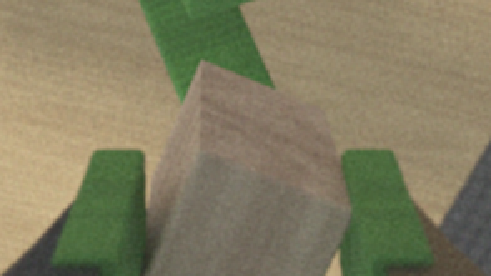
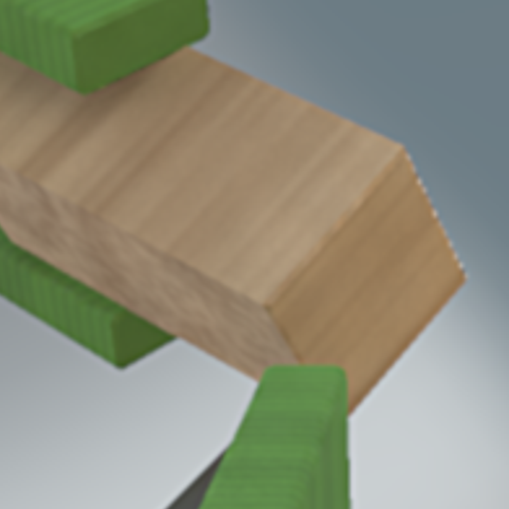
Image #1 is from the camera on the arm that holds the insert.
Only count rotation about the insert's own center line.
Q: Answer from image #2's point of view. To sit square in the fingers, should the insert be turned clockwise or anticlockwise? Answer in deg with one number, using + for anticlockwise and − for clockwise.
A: -23

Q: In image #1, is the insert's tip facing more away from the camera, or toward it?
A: away

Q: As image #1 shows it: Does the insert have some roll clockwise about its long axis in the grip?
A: yes
